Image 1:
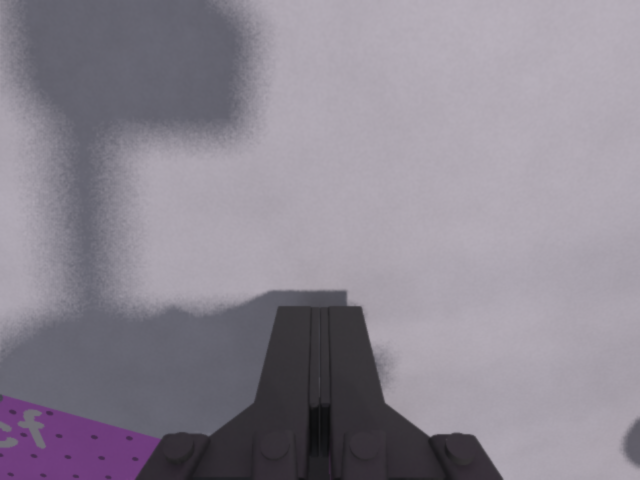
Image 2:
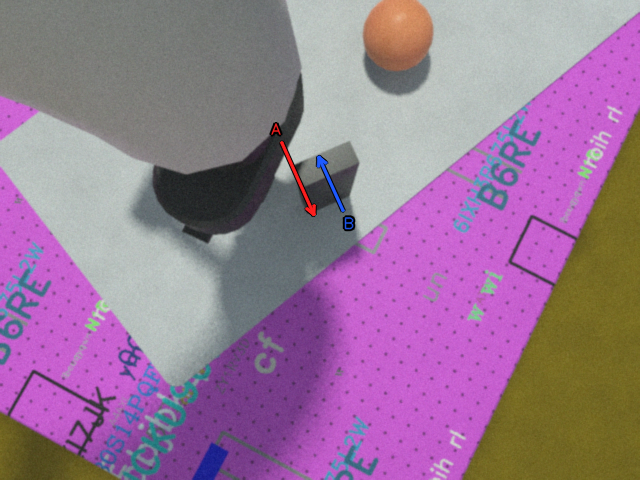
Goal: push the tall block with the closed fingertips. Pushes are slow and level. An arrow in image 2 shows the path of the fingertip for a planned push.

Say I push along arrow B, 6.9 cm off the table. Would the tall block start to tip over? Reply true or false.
true
